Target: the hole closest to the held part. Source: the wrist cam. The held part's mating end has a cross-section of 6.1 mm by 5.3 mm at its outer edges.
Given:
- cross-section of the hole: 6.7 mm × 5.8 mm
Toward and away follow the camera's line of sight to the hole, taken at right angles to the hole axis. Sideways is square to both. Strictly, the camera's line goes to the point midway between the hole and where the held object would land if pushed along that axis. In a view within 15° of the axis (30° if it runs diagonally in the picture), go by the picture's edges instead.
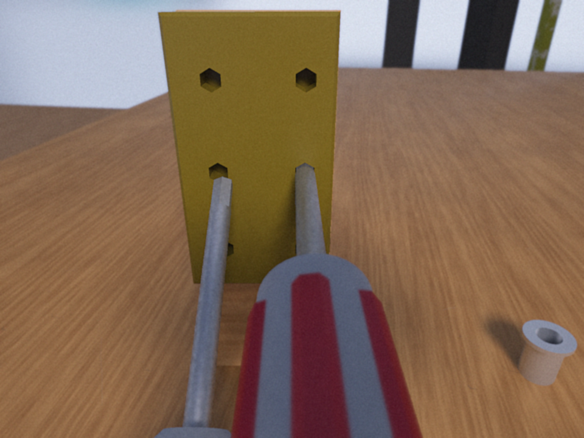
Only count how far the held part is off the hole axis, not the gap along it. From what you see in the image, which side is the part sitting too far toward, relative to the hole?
The right

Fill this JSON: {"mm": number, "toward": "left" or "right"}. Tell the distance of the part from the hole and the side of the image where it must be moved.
{"mm": 2.5, "toward": "left"}

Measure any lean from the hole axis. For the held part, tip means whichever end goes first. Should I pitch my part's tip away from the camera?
Yes.

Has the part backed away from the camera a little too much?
Yes

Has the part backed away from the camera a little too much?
Yes

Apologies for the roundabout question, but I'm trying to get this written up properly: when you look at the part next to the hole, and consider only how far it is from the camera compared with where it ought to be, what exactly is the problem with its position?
It's too far from the camera

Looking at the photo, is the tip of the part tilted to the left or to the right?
To the left.

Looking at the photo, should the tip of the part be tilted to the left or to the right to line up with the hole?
To the right.
